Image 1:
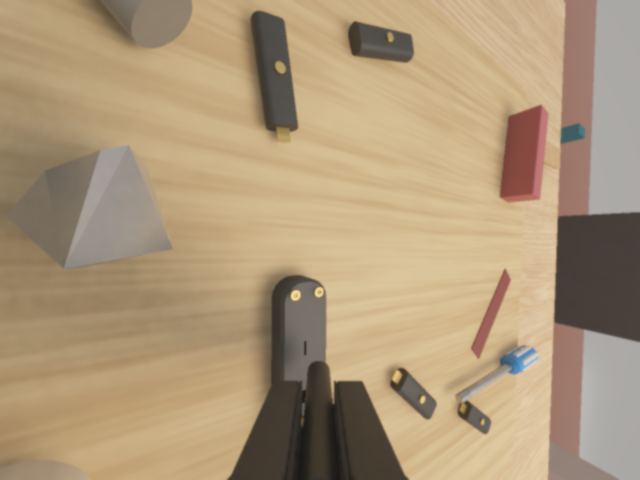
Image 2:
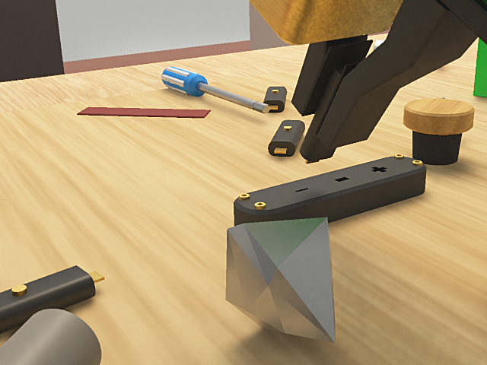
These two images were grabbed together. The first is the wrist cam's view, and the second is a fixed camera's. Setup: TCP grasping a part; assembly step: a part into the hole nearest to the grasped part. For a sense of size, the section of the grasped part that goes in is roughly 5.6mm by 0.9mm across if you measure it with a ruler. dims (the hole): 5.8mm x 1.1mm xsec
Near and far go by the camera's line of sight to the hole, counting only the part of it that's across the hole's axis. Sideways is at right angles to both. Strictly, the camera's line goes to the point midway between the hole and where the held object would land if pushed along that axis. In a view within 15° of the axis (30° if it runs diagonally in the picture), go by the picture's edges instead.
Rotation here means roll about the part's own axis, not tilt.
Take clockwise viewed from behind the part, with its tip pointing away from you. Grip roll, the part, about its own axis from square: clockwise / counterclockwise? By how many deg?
clockwise, 5.0°
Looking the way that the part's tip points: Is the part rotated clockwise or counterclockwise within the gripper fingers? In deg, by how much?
clockwise, 5.0°
